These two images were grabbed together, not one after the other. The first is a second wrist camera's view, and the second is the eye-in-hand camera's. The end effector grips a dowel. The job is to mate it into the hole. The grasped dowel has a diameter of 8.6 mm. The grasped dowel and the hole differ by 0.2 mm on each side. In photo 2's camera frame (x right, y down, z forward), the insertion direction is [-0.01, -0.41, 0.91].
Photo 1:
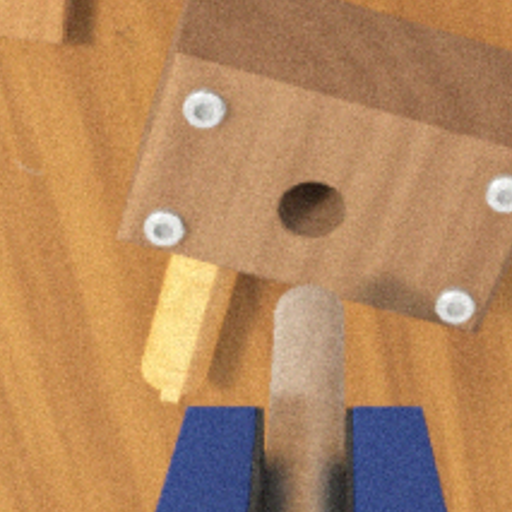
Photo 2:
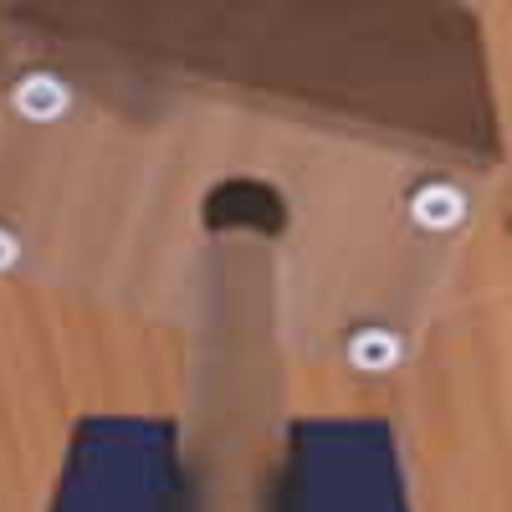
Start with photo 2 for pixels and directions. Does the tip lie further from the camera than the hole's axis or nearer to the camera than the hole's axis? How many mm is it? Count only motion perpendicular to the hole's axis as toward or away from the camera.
5.1 mm nearer
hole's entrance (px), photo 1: (312, 211)
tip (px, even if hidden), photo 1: (310, 308)
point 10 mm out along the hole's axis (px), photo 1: (310, 257)
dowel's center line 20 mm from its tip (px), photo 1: (306, 424)
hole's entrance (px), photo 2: (243, 214)
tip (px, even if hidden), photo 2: (240, 258)
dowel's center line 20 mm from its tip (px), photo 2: (235, 411)
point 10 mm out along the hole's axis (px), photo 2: (241, 278)
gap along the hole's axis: 13.5 mm
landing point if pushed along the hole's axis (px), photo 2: (243, 173)
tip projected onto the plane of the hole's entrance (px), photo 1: (312, 242)
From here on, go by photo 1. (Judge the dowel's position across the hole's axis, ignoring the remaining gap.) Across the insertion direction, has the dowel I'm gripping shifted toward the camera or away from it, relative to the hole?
It has shifted away from the camera.
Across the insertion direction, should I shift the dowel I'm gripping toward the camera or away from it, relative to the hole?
I should shift it toward the camera.
